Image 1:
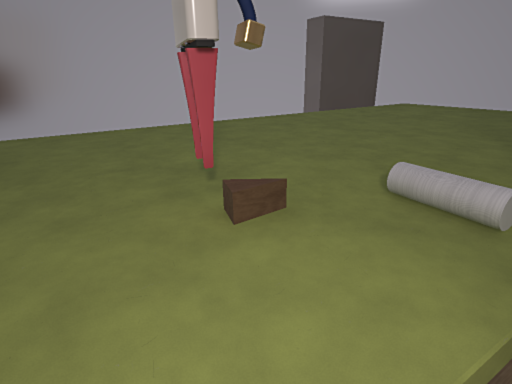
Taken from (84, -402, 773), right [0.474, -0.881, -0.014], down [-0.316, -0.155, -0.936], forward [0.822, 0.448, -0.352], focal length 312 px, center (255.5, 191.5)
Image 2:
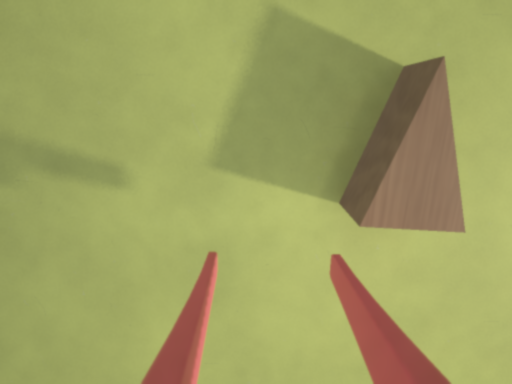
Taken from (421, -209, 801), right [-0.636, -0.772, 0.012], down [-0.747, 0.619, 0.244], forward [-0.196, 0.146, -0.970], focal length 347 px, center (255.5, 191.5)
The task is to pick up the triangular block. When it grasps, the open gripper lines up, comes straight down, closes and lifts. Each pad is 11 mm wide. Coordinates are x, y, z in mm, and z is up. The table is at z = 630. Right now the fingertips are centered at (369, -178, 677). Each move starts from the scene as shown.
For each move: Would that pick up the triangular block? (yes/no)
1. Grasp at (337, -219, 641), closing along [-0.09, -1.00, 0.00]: no
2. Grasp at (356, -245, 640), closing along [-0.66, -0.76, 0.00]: yes
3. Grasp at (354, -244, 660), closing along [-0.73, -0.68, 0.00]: yes
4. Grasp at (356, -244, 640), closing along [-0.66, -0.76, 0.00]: yes
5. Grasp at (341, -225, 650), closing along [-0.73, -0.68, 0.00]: no
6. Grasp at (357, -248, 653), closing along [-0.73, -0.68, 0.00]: yes
